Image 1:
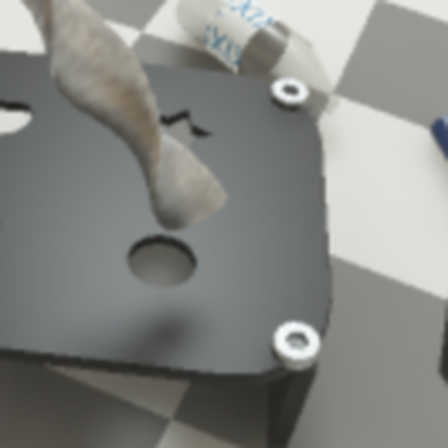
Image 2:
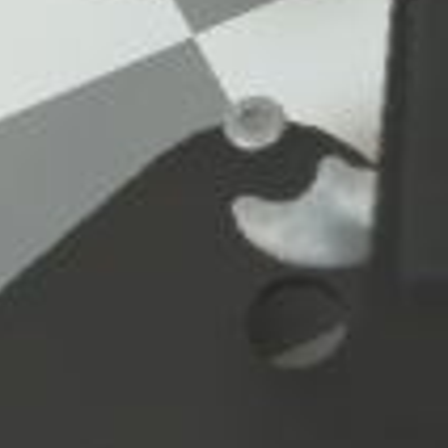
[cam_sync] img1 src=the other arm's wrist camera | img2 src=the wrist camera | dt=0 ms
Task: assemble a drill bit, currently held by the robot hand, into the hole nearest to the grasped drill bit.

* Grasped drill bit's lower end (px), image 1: (194, 212)
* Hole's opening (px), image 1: (161, 260)
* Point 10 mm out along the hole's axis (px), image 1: (168, 211)
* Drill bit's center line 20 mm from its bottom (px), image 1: (119, 104)
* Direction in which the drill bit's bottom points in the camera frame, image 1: [0.50, 0.58, 0.64]
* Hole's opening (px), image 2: (296, 320)
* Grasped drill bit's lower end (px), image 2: (274, 231)
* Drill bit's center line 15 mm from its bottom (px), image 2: (329, 213)
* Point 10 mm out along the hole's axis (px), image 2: (288, 273)
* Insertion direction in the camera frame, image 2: [0.00, 0.61, 0.79]
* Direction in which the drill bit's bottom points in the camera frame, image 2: [-0.40, 0.24, 0.88]
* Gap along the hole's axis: 12.0 mm
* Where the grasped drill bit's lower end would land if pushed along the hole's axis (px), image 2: (283, 289)
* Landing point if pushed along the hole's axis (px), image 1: (184, 271)

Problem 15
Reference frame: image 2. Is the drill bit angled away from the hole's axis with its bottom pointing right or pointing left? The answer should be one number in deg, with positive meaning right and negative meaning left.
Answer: -19

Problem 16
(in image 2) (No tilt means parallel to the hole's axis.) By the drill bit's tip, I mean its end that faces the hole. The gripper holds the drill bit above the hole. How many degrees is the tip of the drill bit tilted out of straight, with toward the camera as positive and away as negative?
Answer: -26°

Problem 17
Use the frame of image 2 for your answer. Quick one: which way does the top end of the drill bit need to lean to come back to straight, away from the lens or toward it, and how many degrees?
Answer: Away from the lens, 26°

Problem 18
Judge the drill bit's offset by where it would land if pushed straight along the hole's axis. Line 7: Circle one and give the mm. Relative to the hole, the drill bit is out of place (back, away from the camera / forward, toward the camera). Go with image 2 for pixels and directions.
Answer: Back, away from the camera, 3.6 mm
